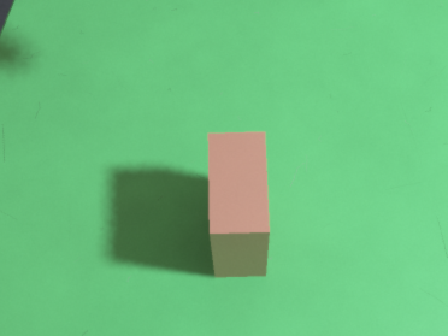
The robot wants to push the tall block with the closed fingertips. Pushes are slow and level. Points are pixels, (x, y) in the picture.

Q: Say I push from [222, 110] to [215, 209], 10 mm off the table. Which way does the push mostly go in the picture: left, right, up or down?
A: down

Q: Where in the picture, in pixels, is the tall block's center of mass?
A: [238, 208]

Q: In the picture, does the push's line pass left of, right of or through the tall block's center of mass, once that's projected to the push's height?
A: Left of it

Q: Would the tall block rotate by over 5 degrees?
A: Yes
